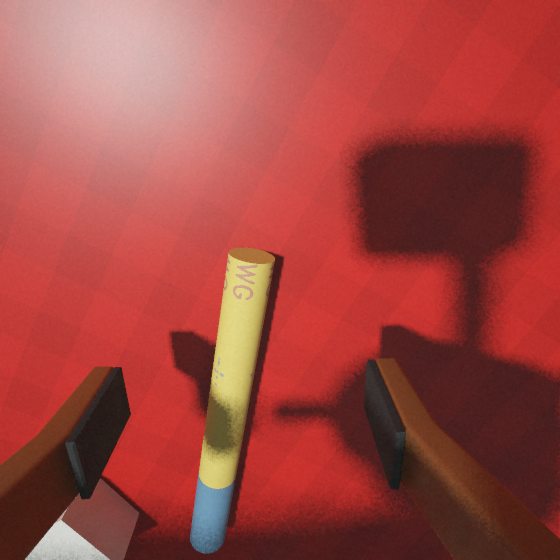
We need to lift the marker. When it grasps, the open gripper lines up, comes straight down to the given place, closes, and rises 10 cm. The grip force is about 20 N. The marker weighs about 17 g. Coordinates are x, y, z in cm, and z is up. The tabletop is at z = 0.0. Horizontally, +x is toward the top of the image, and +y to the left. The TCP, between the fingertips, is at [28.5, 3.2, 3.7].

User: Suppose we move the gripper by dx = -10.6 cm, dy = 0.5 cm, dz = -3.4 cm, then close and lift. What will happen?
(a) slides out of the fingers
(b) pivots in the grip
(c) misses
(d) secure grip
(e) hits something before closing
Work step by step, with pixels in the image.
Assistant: Open fingertips: [172, 528] and [321, 523]
Their height above the table: 0.3 cm
Way in: clear.
The fingers overlap it by 1.3 cm from their tips.
Width at the pads: 1.6 cm
Once gripped, the pads press on it head-on.
Weight: about 17 g
Center of mass: [226, 418], 6.7 cm horizontally from the middle of where it's gripped
The pads can hold that.
Answer: d
